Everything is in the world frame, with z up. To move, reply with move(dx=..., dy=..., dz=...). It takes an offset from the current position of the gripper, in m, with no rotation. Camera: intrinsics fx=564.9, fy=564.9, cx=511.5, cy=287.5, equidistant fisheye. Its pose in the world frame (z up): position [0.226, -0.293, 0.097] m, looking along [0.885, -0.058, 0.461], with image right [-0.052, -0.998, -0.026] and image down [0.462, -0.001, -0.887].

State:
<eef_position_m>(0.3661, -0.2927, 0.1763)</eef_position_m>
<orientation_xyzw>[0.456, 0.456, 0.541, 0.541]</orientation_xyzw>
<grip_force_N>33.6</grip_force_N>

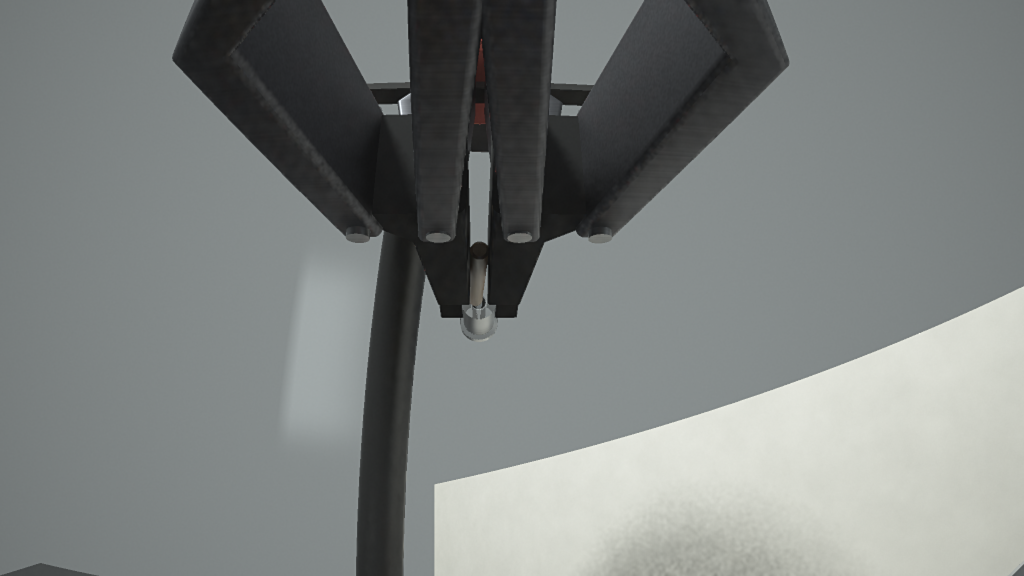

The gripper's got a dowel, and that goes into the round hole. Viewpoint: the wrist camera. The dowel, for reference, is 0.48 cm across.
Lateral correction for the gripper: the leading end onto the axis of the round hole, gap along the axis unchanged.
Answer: move(dx=0.0000, dy=-0.0012, dz=0.0003)
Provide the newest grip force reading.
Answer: 33.6 N
